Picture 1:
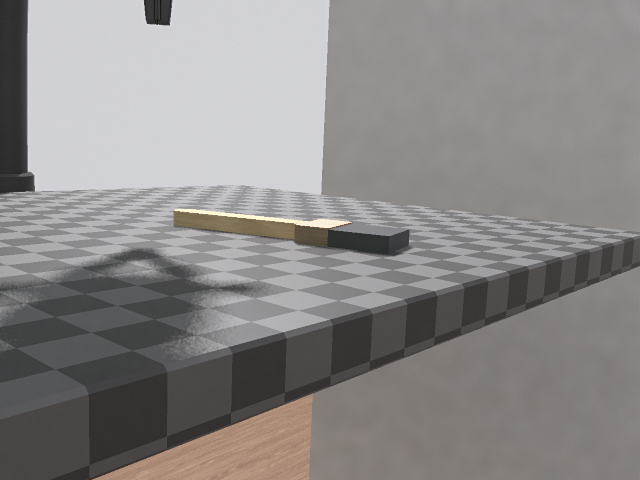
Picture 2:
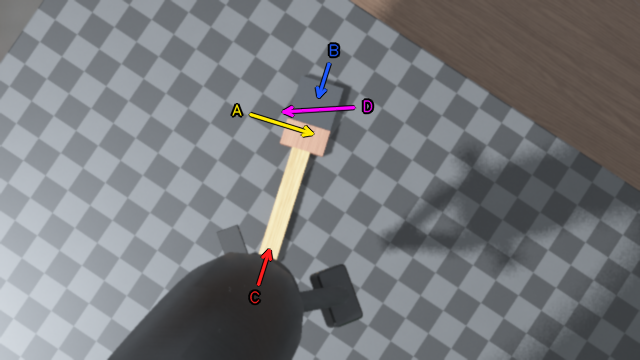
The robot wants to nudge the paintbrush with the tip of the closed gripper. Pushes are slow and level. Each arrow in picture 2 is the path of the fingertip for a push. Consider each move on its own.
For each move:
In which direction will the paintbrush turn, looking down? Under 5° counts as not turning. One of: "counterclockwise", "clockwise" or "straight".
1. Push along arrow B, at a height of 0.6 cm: straight
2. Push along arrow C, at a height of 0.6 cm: straight
